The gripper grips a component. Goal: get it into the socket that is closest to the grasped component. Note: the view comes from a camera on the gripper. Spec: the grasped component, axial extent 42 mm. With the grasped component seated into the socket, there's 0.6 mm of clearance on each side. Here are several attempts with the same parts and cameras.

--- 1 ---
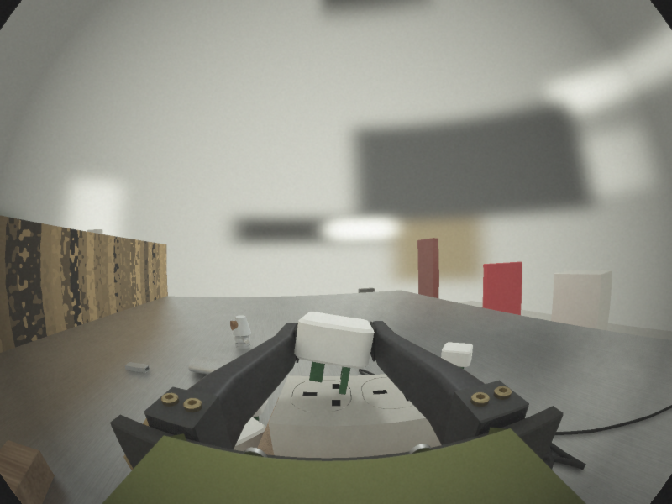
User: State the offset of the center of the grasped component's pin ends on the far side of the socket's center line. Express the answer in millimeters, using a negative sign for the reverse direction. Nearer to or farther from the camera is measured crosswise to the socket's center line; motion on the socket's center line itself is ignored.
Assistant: -3.8

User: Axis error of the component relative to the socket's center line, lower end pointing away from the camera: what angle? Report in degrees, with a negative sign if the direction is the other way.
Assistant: -4

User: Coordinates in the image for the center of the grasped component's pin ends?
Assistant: [327, 382]

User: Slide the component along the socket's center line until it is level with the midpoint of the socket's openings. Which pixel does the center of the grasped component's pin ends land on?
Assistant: [328, 396]

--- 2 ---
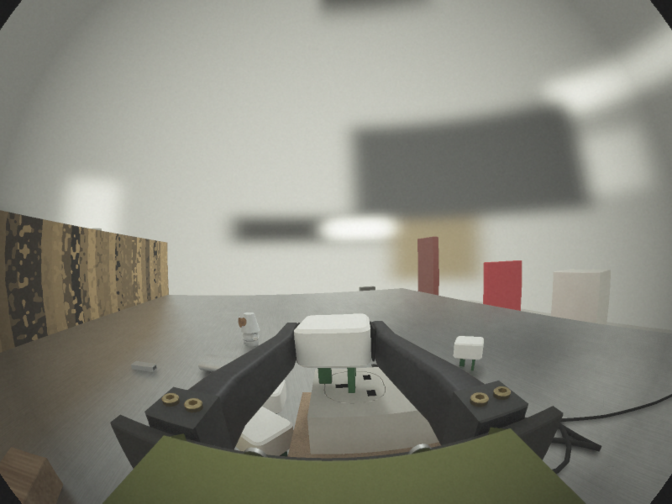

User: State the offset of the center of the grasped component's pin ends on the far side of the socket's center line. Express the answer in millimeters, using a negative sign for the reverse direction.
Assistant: -1.7

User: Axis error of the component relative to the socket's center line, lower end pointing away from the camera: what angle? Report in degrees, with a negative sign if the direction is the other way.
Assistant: 0

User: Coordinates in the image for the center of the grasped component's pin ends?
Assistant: [337, 382]

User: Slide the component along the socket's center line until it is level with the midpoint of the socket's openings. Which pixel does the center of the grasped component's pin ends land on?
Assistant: [337, 386]

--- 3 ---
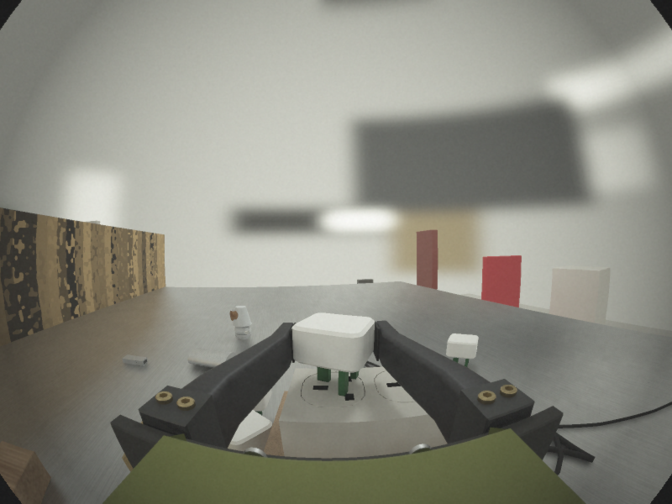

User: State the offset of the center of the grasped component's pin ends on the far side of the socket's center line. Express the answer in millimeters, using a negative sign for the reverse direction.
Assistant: 6.1

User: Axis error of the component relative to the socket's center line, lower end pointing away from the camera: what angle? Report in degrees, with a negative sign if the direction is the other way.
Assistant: 0

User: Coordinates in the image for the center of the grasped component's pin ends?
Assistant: [335, 382]

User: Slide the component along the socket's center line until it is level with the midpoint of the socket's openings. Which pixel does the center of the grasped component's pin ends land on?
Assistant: [335, 383]

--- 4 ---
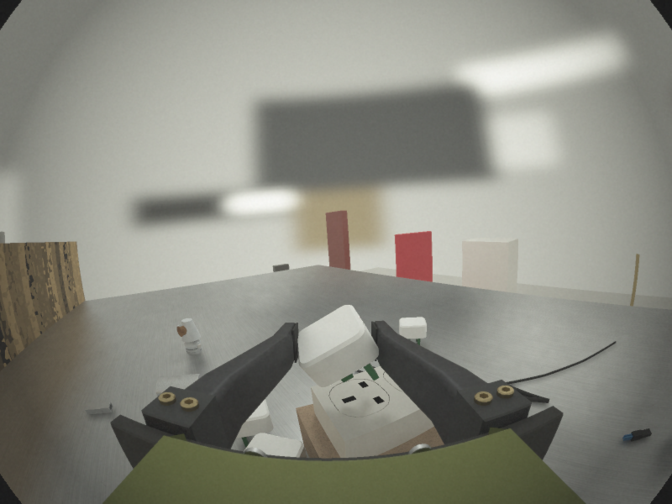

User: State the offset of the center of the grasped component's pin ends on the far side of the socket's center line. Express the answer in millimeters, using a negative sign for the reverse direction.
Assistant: -0.1

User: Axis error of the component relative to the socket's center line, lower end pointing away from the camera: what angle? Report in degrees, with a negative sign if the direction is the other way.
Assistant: 15

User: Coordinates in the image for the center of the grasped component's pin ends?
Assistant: [358, 373]

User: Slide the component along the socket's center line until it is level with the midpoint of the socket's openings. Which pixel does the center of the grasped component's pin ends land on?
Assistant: [358, 396]

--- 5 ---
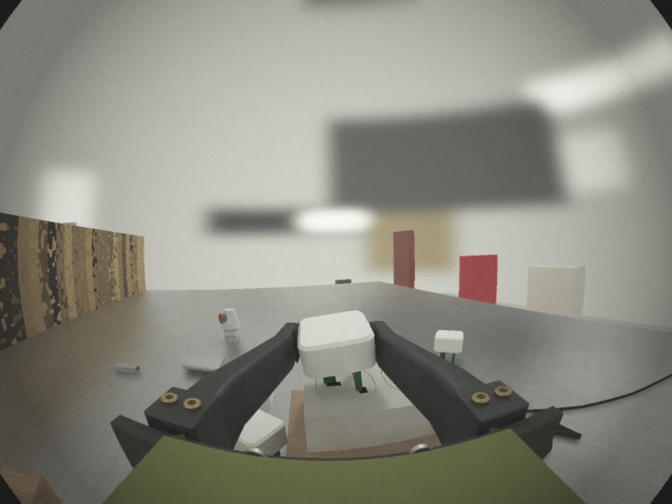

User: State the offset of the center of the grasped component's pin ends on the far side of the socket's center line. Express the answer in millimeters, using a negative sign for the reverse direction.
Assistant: 0.9

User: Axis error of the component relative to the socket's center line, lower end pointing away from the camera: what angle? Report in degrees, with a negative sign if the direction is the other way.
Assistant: 12

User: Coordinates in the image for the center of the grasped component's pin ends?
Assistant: [341, 379]

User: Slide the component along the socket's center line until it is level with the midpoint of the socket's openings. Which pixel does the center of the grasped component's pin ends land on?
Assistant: [341, 382]

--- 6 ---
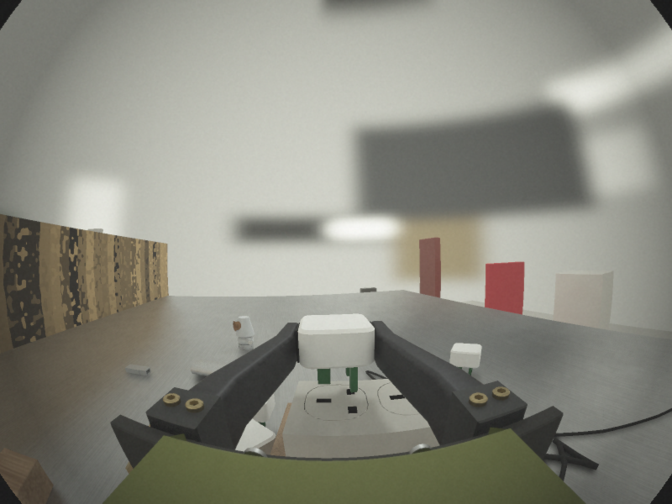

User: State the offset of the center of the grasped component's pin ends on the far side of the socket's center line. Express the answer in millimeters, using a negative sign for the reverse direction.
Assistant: 7.7

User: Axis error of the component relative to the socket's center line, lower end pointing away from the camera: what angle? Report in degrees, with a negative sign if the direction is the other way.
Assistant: 1

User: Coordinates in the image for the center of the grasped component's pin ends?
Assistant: [336, 382]

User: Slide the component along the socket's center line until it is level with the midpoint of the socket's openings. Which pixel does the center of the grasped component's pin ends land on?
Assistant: [336, 394]

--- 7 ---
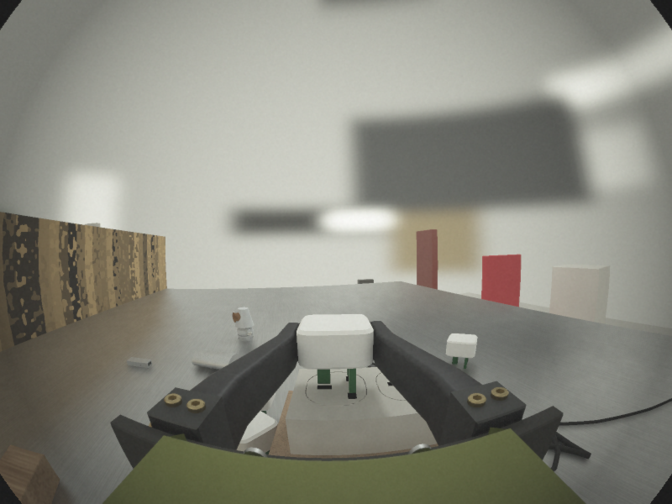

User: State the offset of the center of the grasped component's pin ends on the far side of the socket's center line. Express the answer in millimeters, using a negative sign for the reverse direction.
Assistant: 0.0

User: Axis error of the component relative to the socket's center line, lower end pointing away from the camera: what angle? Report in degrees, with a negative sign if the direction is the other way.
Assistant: 0

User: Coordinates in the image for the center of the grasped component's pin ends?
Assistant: [336, 382]

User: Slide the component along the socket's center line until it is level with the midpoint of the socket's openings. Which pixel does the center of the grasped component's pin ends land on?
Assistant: [336, 387]
